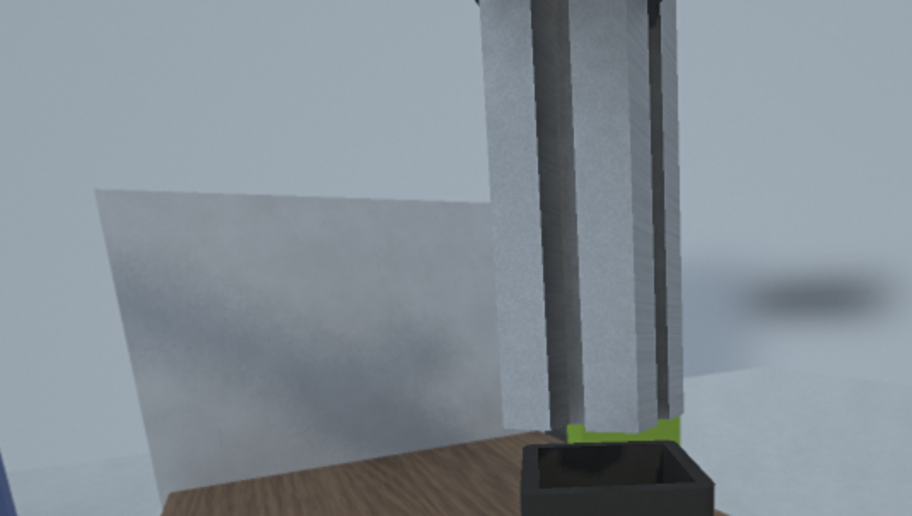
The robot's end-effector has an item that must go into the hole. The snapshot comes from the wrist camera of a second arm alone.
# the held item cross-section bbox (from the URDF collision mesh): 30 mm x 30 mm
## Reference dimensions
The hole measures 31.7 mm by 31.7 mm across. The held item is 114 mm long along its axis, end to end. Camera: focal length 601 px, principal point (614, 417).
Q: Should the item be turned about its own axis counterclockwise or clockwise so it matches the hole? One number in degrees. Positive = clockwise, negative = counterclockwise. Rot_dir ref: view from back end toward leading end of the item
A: -30

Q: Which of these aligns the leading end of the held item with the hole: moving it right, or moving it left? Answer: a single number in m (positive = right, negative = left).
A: +0.0022

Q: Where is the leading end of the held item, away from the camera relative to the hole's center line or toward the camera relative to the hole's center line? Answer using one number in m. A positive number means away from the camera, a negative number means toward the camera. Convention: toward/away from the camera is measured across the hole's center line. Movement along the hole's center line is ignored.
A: -0.0004

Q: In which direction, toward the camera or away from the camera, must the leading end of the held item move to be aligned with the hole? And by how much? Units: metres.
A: away, 0.0004 m

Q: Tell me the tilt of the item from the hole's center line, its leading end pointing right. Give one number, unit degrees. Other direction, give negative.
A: +2

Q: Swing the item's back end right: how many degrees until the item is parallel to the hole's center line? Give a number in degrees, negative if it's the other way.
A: +2

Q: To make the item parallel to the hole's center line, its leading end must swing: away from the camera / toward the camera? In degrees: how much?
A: away, 5°

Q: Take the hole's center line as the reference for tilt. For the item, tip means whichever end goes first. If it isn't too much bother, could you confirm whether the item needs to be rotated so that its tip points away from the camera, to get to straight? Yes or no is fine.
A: Yes

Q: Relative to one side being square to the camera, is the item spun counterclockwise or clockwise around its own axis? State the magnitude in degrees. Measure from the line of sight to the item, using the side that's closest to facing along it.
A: clockwise, 25°

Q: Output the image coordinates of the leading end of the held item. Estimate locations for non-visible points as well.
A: (599, 420)

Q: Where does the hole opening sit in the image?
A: (609, 463)

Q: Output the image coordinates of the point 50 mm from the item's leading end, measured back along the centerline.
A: (590, 185)

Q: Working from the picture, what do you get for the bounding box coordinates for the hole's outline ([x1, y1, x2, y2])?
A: [537, 443, 696, 488]

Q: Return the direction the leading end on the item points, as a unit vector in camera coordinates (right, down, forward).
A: [0.03, 0.99, 0.13]

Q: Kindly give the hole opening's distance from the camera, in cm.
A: 13.6 cm

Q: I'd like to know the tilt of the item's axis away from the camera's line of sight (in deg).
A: 82°

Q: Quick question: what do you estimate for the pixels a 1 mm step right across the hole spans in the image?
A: 4.4

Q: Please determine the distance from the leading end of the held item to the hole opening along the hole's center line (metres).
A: 0.0099 m

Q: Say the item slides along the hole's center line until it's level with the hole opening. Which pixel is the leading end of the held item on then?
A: (599, 463)

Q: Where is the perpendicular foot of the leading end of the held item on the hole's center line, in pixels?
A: (609, 420)

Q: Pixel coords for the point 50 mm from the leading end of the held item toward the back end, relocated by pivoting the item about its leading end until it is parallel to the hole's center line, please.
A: (597, 180)

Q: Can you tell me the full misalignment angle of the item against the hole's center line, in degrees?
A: 5°
